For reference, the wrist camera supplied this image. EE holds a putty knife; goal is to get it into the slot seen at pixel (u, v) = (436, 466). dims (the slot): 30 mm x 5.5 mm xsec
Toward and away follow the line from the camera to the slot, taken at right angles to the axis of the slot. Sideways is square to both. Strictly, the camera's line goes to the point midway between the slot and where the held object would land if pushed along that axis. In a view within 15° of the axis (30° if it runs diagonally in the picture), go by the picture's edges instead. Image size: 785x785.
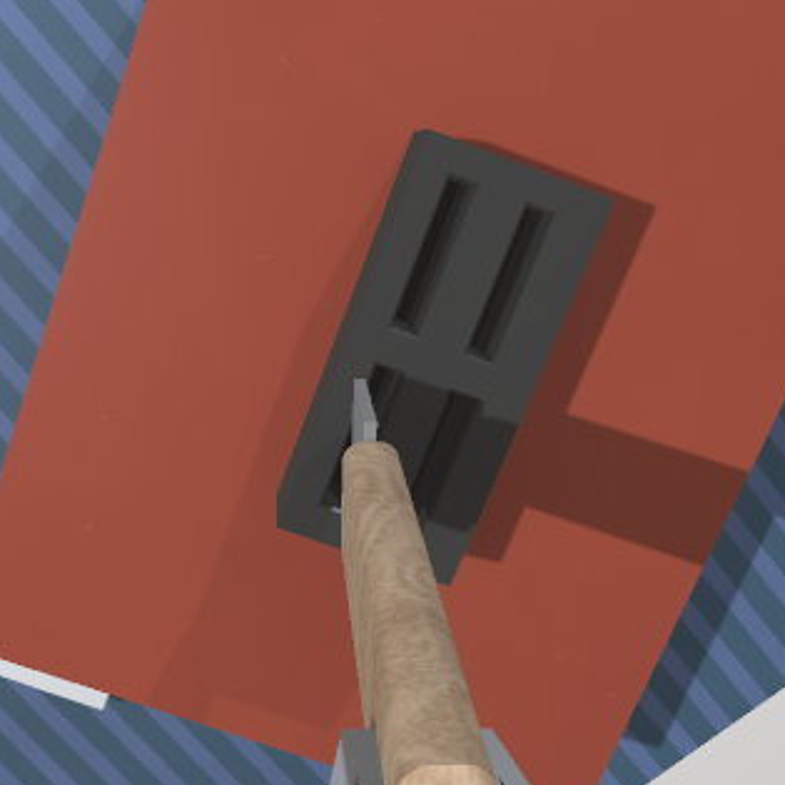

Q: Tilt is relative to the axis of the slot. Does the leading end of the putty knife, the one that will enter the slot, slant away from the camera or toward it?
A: toward
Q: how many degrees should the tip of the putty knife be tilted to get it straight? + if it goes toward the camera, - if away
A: -5°
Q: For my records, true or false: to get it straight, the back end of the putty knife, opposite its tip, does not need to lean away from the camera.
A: True
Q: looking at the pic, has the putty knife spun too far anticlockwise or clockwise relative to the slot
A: anticlockwise
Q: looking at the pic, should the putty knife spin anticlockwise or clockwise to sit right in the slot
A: clockwise
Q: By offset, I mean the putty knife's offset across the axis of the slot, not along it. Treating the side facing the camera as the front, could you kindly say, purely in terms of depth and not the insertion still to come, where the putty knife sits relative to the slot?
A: In front of it
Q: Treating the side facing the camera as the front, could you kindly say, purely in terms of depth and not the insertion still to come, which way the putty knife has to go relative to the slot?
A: Toward the back
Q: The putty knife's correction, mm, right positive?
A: 12.1 mm
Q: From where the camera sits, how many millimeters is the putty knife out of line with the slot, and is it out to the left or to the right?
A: 12.1 mm, to the left
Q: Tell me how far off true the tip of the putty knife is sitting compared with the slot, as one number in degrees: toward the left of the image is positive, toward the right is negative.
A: -2°
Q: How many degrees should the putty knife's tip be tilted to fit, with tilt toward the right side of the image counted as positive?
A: -2°
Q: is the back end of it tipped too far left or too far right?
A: left
